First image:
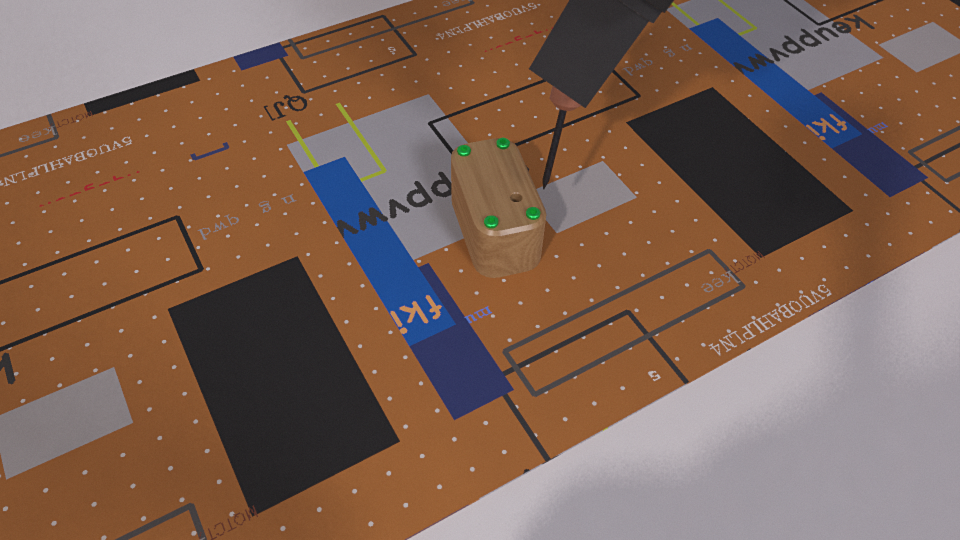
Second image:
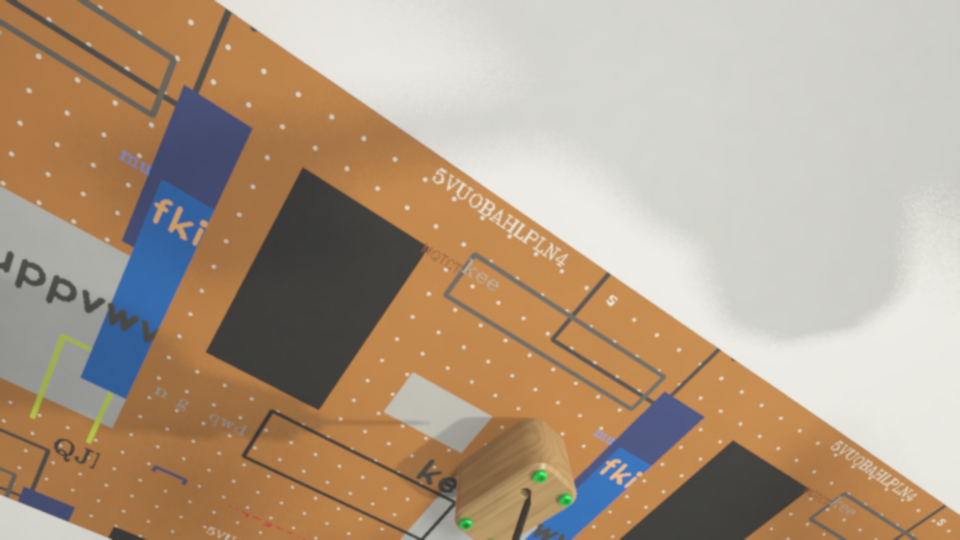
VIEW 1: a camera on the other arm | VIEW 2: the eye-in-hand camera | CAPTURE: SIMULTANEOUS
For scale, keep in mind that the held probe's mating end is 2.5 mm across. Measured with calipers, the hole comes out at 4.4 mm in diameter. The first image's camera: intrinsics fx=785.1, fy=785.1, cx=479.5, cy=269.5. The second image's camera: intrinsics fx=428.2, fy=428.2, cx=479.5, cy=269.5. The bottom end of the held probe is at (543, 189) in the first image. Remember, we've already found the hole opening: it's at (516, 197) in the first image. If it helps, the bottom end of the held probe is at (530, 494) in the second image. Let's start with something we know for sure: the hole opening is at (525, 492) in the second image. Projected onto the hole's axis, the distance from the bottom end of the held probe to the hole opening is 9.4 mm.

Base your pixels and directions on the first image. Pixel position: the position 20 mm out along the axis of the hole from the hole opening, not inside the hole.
(519, 157)
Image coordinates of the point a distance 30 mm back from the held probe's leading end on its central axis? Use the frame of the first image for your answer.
(563, 109)
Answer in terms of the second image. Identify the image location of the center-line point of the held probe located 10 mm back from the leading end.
(522, 518)
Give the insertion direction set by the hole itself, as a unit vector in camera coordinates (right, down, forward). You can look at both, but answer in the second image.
[0.00, -0.36, 0.93]
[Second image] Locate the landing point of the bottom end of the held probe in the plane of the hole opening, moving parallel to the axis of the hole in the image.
(527, 472)
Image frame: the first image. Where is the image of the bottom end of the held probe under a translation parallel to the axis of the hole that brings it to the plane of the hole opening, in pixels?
(541, 207)
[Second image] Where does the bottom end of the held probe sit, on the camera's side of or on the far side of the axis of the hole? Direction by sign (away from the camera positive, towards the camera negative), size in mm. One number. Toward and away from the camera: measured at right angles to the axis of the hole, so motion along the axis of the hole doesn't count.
-9.9
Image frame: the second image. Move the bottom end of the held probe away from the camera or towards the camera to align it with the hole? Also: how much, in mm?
away, 9.9 mm
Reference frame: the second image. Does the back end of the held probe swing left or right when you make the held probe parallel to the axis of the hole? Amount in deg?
right, 20.9 degrees
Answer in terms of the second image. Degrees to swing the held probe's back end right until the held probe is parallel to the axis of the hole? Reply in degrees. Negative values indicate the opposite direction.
20.9
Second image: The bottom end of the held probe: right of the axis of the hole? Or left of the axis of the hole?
right
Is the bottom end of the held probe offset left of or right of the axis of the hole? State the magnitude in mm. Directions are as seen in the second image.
right, 1.8 mm
